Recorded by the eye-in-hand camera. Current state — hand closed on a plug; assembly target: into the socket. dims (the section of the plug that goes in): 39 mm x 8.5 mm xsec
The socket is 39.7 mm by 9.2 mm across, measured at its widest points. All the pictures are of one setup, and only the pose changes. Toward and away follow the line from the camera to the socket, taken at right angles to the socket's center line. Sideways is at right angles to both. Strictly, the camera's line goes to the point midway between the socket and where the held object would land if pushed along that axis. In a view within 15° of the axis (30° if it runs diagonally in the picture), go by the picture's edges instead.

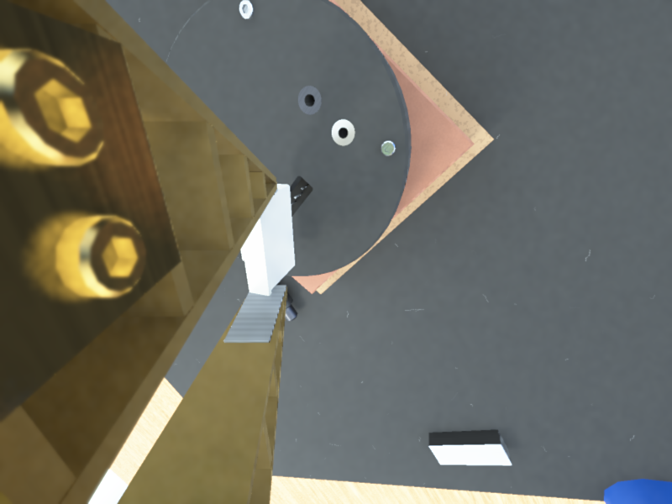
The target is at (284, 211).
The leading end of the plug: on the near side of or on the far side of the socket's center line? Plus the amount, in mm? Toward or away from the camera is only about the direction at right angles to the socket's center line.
Near side, 1.7 mm
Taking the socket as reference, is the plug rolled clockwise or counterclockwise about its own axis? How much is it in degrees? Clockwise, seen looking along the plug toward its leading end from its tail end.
Counterclockwise, 40°
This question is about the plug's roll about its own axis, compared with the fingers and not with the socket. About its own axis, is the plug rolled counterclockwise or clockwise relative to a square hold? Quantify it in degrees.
0°
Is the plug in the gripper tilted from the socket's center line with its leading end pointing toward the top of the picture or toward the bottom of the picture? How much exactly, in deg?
Down, 2°
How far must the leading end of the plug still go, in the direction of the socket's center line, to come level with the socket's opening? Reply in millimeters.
10.4 mm

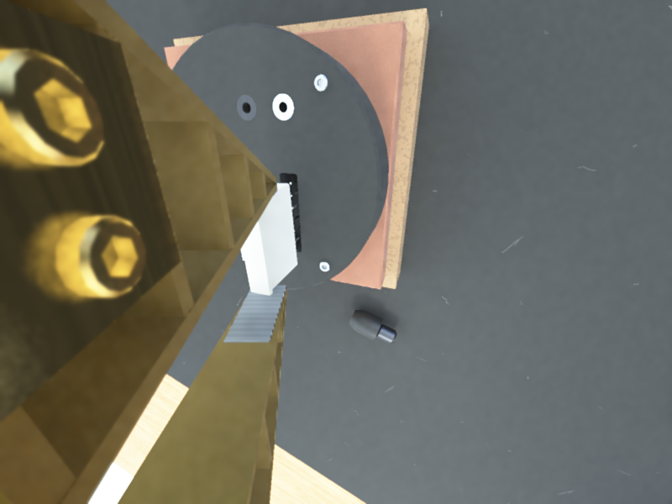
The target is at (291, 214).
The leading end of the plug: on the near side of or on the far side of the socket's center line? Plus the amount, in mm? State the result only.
Near side, 0.8 mm
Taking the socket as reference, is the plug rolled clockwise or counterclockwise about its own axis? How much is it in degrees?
Counterclockwise, 2°
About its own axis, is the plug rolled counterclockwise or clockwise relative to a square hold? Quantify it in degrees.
Counterclockwise, 2°
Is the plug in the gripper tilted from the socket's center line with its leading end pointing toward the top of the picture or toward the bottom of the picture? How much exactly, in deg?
0°
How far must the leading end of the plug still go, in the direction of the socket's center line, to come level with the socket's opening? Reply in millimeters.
10.2 mm

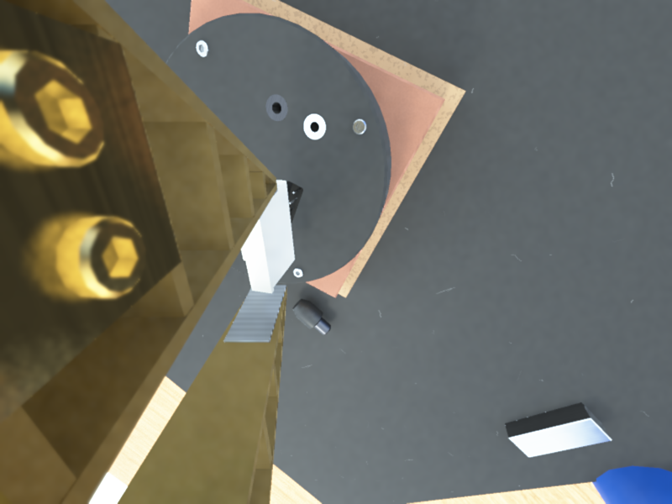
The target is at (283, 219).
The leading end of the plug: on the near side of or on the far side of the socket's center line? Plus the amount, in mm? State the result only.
Near side, 6.5 mm
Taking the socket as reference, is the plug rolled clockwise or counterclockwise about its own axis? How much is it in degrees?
Counterclockwise, 24°
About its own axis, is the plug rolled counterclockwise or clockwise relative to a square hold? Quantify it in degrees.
0°
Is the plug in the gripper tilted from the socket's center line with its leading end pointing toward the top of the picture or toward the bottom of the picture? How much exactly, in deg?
Up, 2°
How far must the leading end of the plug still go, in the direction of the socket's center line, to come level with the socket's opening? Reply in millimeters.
12.5 mm

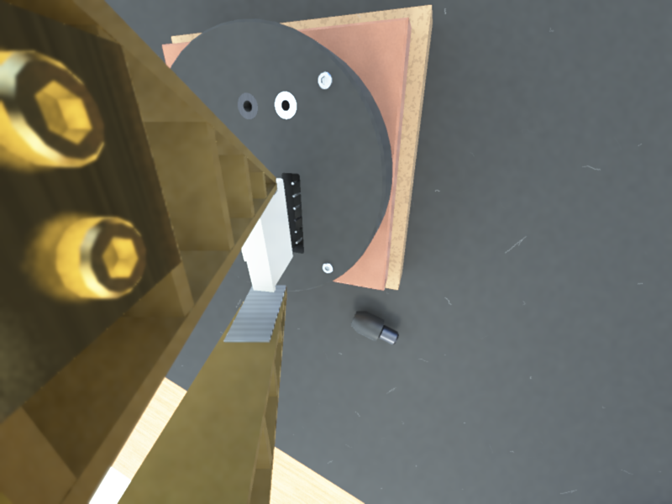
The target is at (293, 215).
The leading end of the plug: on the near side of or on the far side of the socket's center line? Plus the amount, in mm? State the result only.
Far side, 2.3 mm
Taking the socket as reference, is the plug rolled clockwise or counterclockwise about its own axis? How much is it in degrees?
0°
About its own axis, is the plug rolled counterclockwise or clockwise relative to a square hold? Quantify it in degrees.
0°
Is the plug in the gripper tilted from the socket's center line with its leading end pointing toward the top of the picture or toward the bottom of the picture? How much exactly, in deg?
Up, 9°
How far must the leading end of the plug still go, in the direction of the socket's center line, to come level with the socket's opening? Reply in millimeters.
8.6 mm

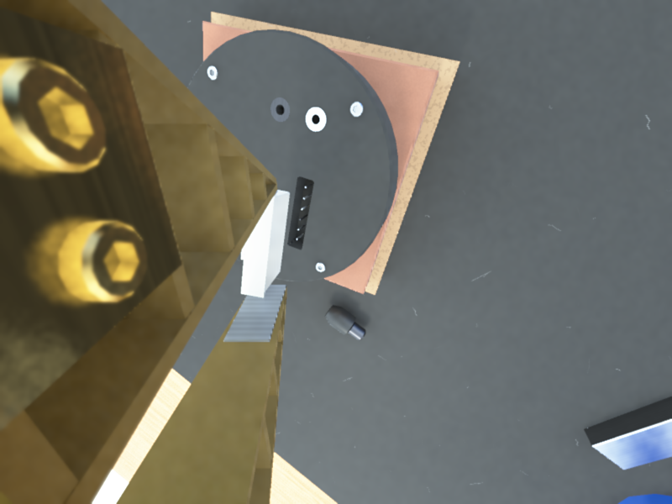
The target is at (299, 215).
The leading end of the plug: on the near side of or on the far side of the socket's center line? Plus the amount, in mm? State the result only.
Far side, 3.2 mm
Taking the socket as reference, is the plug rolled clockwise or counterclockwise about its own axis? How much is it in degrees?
Counterclockwise, 5°
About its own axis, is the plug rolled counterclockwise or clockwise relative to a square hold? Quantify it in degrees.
Clockwise, 10°
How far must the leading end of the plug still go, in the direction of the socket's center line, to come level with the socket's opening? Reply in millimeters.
21.2 mm

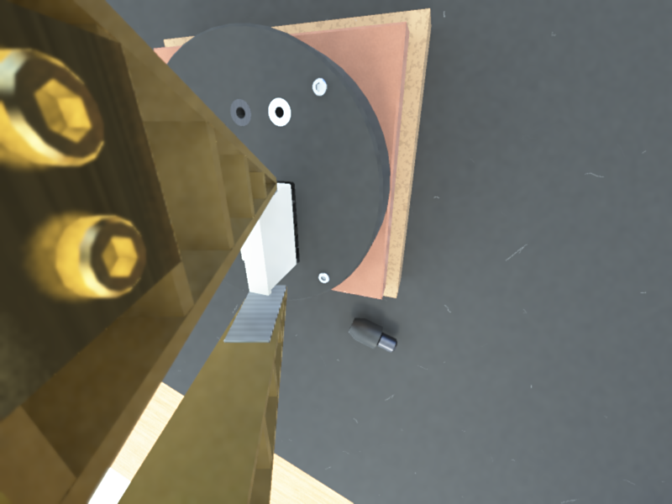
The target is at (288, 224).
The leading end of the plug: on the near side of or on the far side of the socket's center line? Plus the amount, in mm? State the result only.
0.0 mm
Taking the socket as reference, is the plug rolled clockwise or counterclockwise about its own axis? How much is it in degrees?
0°
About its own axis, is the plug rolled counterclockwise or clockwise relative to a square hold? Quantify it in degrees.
0°
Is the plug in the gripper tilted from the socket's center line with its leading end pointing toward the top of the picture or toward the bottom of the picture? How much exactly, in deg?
0°
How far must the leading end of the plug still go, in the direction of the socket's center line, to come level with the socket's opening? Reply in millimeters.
2.8 mm

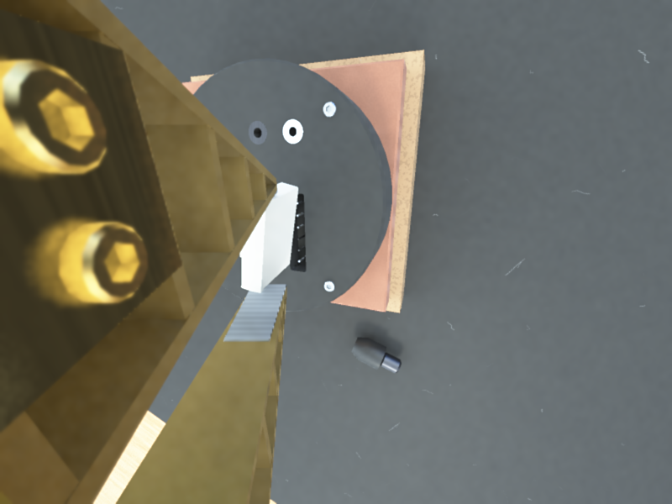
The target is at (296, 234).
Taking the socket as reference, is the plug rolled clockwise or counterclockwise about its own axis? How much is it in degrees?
Clockwise, 13°
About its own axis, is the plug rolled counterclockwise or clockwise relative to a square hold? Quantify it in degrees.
Clockwise, 11°
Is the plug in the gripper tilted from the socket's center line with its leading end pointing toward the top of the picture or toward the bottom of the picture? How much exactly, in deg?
Up, 7°
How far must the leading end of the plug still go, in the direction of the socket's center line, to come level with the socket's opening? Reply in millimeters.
9.1 mm

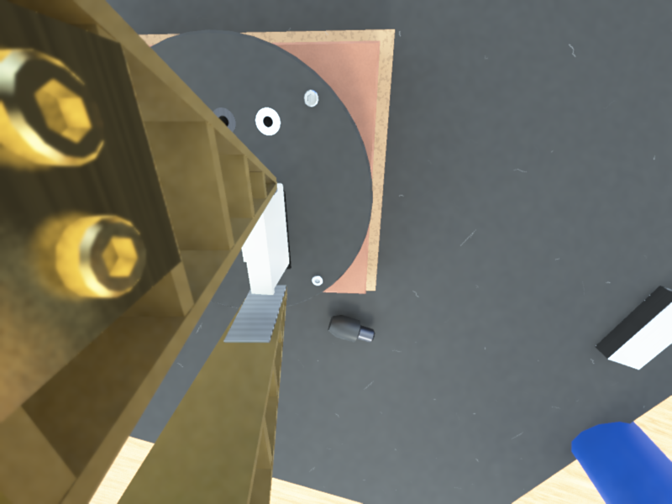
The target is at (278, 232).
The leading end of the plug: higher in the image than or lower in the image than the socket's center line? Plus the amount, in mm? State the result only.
Higher, 3.2 mm
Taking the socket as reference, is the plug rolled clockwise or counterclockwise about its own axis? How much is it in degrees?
0°
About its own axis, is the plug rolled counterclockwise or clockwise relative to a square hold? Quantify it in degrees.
0°
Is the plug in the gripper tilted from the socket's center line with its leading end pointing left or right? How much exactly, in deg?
Right, 3°
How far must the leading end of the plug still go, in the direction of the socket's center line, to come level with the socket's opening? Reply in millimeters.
0.4 mm
